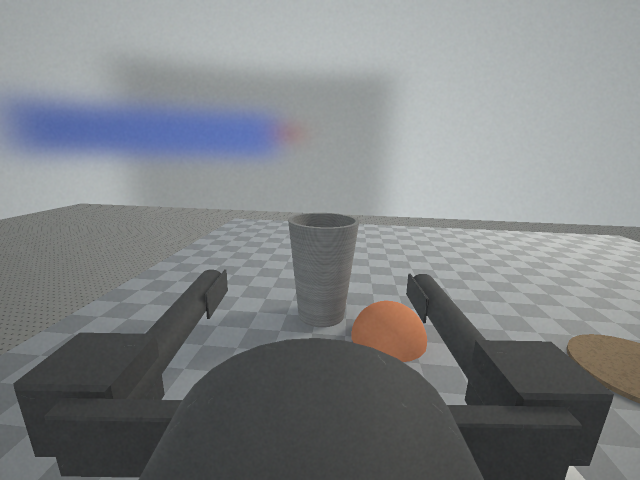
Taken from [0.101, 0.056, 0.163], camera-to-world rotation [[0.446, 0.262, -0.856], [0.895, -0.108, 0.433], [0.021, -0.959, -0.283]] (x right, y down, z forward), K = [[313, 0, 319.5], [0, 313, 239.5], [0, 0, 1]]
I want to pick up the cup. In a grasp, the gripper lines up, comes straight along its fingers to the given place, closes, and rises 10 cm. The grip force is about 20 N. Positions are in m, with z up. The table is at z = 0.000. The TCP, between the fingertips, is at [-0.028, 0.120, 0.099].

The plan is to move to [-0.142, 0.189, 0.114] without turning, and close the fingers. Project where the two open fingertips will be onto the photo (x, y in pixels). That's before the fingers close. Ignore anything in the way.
[280, 204] and [381, 206]

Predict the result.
The fingers miss it, and close on air.
